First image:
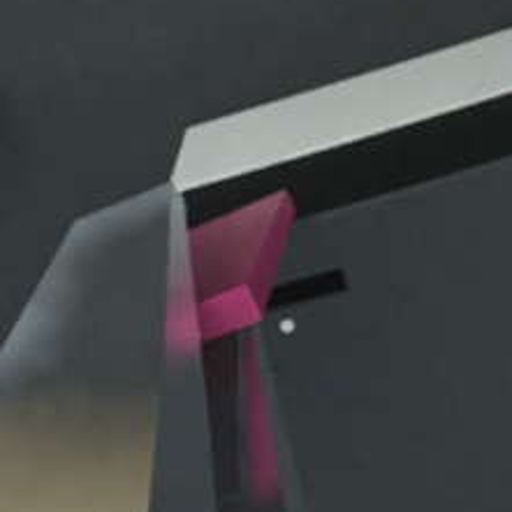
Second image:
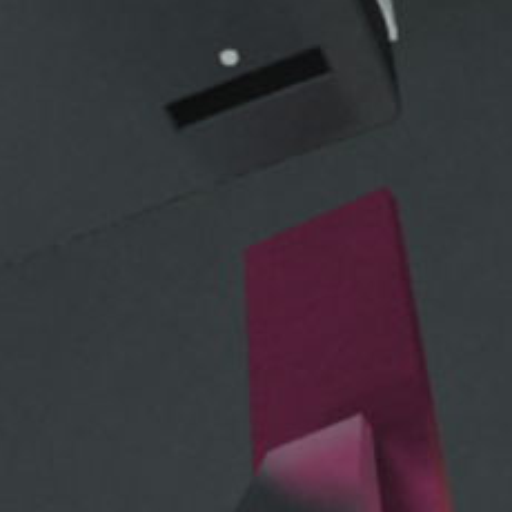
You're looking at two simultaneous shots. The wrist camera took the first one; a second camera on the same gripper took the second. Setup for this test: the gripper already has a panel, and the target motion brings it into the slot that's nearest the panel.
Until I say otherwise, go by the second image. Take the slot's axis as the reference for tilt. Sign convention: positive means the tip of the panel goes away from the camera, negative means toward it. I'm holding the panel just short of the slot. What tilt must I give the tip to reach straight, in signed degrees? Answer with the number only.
13

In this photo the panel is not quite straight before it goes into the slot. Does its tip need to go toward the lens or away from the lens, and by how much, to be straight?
Away from the lens, 13°

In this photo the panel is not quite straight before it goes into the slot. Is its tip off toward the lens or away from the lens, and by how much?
Toward the lens, 13°

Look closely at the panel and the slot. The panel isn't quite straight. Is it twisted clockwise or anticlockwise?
anticlockwise

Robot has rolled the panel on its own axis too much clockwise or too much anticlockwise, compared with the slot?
anticlockwise

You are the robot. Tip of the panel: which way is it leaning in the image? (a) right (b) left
b

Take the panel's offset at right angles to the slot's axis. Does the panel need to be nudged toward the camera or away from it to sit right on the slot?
Toward it

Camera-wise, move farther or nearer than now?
Nearer

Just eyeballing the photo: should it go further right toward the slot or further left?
It should go further left.
